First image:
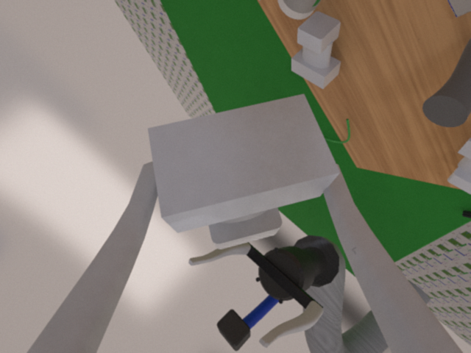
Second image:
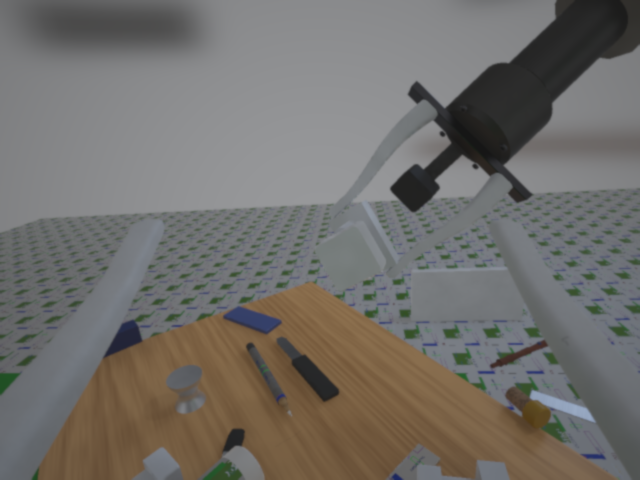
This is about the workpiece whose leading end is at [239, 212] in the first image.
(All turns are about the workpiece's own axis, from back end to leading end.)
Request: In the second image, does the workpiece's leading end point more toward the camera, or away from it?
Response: Toward

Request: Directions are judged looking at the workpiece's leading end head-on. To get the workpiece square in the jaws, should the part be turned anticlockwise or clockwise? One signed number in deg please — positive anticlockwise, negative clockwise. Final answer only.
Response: 15

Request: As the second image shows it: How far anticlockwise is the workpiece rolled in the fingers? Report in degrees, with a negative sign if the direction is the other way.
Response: -15
